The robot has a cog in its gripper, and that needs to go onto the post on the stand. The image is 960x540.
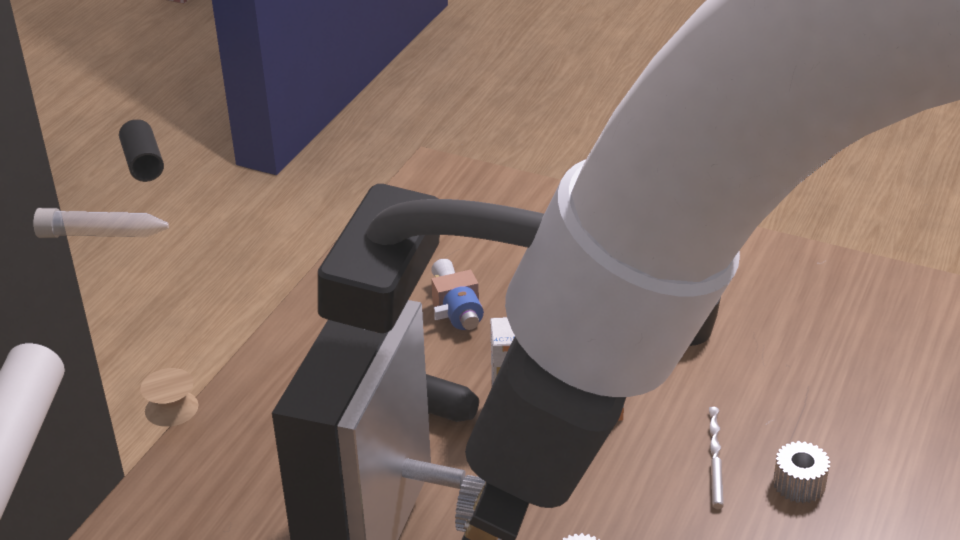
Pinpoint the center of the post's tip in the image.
(462, 479)
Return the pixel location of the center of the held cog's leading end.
(462, 502)
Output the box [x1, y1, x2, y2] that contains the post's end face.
[459, 470, 465, 489]
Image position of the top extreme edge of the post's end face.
(464, 470)
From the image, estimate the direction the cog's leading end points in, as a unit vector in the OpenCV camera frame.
[-0.96, -0.15, 0.22]
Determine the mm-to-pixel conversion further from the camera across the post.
0.5
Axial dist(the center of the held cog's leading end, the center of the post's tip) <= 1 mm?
yes
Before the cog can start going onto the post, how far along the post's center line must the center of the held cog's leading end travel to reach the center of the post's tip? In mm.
0.5 mm
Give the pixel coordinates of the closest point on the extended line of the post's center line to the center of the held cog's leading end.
(463, 480)
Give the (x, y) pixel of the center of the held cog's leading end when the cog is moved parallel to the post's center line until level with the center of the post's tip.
(461, 502)
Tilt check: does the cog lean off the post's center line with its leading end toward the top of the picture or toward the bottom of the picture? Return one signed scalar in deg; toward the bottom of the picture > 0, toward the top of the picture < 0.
1.2
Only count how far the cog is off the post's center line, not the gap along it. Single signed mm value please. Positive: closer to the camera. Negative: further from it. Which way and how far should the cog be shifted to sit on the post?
7.1
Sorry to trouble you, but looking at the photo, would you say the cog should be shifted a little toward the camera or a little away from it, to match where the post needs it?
toward
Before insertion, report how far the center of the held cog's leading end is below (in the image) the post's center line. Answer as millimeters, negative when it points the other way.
9.9
